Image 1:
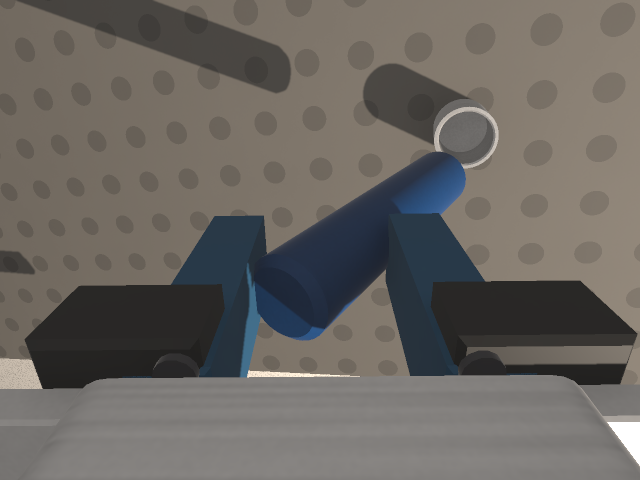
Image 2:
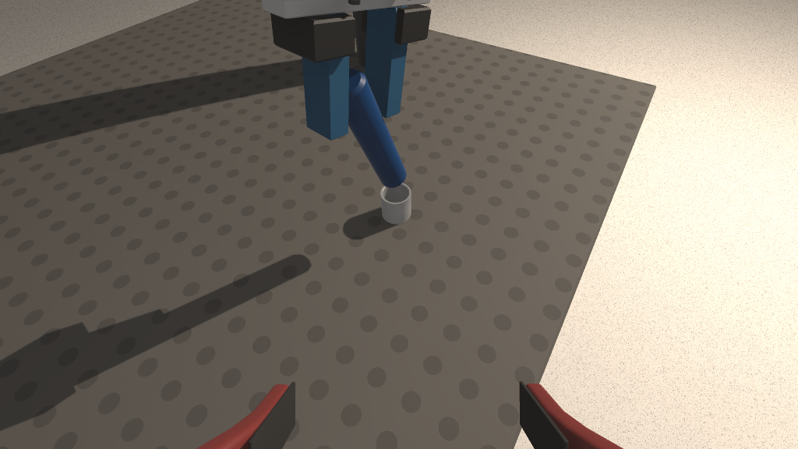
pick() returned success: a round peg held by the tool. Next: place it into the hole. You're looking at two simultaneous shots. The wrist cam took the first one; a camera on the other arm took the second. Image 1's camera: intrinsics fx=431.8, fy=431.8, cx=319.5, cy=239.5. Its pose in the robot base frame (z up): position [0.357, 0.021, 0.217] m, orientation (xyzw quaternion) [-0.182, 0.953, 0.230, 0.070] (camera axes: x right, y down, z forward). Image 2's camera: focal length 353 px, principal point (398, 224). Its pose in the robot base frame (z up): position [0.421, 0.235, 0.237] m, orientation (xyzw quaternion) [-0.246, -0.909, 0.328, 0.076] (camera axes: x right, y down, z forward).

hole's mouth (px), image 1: (465, 138)
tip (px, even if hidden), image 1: (439, 177)
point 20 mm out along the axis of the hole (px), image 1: (470, 149)
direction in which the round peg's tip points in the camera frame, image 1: [0.54, -0.37, 0.75]
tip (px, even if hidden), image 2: (393, 177)
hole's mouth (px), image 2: (395, 192)
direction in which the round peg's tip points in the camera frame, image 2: [0.24, 0.38, 0.89]
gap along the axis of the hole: 30.0 mm
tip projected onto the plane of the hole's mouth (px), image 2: (395, 204)
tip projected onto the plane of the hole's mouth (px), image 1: (438, 157)
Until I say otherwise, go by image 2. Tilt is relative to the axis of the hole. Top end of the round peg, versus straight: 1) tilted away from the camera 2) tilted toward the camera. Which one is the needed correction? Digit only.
1
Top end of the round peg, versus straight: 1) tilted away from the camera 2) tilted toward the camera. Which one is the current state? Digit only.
2
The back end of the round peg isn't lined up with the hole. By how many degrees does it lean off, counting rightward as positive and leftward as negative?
-13°
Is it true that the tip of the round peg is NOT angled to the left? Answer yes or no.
yes
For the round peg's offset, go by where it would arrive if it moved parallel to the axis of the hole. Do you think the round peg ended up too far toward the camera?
Yes
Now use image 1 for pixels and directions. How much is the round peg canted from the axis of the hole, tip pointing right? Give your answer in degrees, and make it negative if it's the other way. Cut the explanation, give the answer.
20
